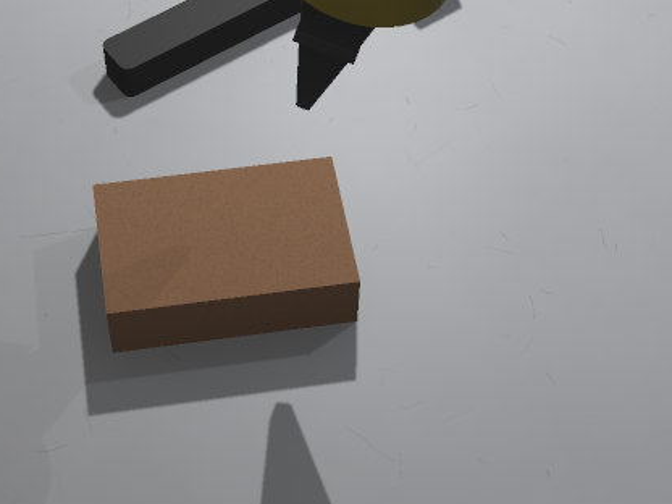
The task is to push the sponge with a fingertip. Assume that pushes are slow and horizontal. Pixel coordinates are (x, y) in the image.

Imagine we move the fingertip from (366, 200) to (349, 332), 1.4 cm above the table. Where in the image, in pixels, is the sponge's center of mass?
(224, 252)

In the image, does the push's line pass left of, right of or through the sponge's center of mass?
Right of it

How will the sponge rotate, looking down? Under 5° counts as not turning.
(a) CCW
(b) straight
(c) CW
c
